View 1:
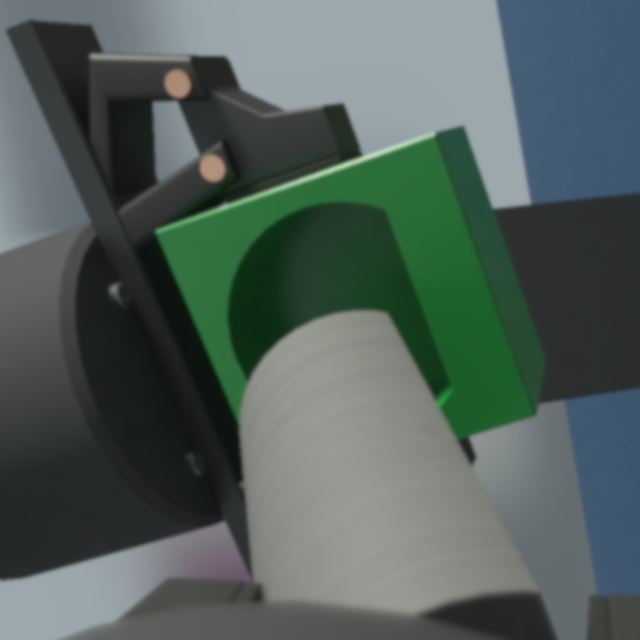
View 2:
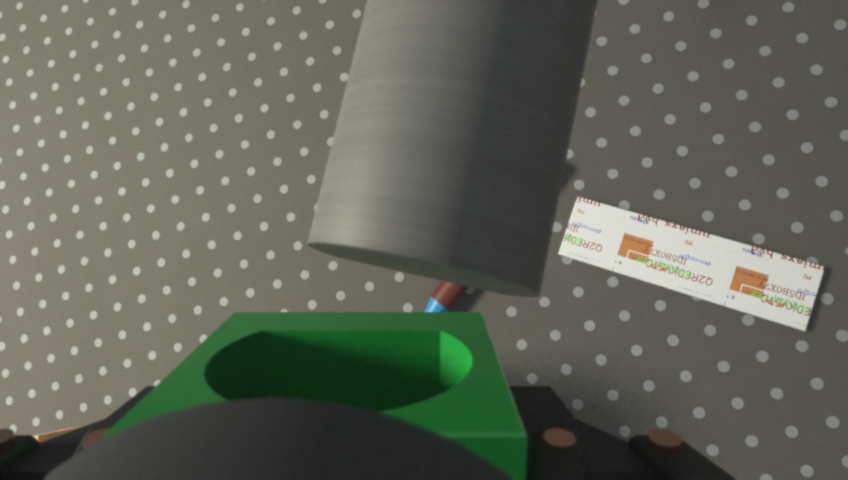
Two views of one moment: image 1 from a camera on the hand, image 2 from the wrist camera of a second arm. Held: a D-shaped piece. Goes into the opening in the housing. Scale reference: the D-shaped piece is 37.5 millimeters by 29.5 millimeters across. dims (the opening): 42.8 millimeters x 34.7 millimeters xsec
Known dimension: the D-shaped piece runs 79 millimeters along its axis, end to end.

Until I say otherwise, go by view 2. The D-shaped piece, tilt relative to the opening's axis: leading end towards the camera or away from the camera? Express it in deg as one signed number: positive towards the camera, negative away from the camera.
16.7
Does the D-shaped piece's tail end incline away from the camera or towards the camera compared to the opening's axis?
Away
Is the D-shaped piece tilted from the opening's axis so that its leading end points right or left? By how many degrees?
Left, 13.6 degrees
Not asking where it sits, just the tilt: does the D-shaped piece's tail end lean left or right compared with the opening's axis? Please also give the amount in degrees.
Right, 13.6 degrees
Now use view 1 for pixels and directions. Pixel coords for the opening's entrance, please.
[348, 325]
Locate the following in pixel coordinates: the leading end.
[359, 419]
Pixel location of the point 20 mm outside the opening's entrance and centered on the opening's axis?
[318, 354]
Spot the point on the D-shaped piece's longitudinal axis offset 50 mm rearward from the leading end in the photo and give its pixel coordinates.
[419, 589]
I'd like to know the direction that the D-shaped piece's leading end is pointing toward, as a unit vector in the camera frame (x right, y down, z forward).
[-0.30, -0.36, 0.88]
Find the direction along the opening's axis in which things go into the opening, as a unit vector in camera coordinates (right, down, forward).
[0.05, -0.26, 0.96]
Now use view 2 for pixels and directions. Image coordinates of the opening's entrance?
[341, 356]
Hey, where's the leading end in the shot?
[422, 271]
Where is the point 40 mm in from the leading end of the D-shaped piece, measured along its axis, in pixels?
[473, 40]
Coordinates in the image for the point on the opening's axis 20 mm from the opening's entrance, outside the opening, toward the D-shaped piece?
[338, 236]
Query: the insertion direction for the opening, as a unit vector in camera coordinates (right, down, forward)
[0.00, 0.98, 0.18]
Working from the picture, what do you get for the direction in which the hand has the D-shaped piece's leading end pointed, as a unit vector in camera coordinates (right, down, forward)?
[-0.22, 0.97, -0.12]
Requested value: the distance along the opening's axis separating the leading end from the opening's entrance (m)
0.0143 m
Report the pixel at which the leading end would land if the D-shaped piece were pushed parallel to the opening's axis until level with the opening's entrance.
[422, 356]
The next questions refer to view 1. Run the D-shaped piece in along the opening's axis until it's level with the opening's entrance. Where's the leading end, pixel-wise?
[377, 394]
